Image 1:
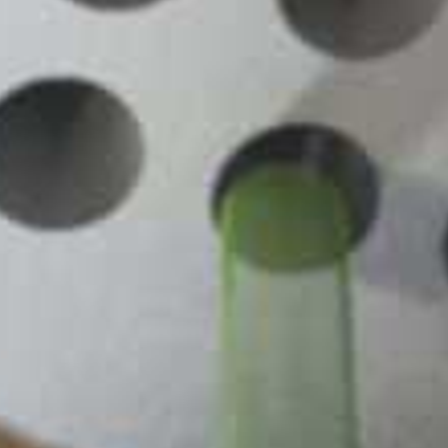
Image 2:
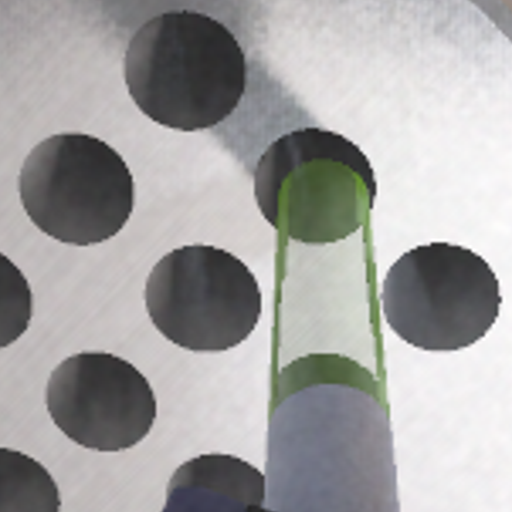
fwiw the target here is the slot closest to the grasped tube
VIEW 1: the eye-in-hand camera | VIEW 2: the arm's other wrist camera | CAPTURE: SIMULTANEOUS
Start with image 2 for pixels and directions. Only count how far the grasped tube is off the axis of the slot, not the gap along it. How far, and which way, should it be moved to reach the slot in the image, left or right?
1.0 mm left

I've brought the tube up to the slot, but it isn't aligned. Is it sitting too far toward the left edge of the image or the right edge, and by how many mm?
The right edge, 1.0 mm

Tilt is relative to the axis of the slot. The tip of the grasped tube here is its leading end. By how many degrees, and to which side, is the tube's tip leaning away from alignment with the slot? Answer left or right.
7 degrees, left

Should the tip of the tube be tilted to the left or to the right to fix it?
The tip should be tilted to the right.
